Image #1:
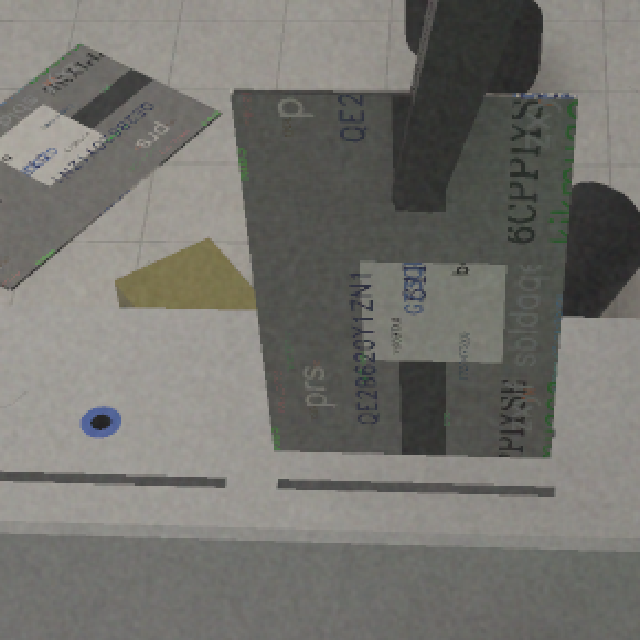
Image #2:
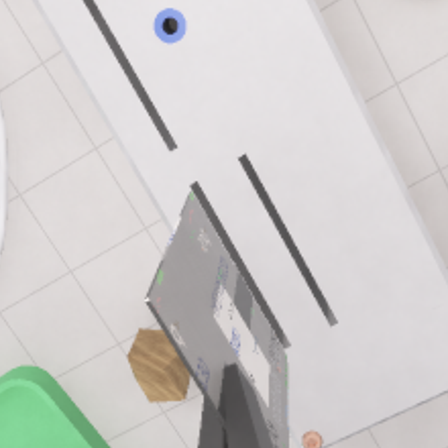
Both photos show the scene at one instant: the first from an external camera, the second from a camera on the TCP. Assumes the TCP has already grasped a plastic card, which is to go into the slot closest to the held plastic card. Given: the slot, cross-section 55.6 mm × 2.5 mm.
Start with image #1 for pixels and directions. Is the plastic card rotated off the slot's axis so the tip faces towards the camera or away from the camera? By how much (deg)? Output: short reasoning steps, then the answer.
If it were straight, the plastic card would be seen about 41° from end-on
It's seen about 40° from end-on
Its tail end leans 41 - 40 = 1° towards the camera, so its tip points away from the camera
Answer: away, 1°
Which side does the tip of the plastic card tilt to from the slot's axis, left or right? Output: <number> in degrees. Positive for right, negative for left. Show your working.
Tip at (411, 453)
50 mm back along its center line: (407, 264)
If it were straight, that would be at (407, 262)
The difference has a component of 0.0 px left
At about 5.82 px/mm, that's 0.0 / 5.82 = 0.0 mm
Its tail end leans asin(0.0 / 50) = 0° that way
Answer: 0
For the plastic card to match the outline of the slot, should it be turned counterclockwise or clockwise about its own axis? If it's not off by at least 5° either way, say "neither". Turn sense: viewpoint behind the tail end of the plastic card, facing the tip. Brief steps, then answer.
Across its tip, its midline runs from (281, 450) to (543, 457)
Matched to the slot, that would run from (281, 450) to (543, 457)
So it's rolled about 0°
Answer: neither
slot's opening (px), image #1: (415, 487)
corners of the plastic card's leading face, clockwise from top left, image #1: (281, 448), (543, 455), (543, 458), (281, 452)
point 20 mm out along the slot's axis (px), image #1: (414, 420)
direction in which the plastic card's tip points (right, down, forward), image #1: [0.03, 0.55, 0.83]
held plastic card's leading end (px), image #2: (239, 277)
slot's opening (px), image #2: (242, 268)
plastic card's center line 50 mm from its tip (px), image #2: (230, 346)
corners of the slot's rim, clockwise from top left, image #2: (189, 185), (197, 180), (291, 345), (283, 349)
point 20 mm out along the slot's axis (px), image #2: (239, 290)
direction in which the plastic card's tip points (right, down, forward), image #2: [0.08, -0.39, 0.92]
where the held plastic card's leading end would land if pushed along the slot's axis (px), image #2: (241, 266)
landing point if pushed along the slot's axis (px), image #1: (412, 487)
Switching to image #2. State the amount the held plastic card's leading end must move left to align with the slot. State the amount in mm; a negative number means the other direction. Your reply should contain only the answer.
-0.3
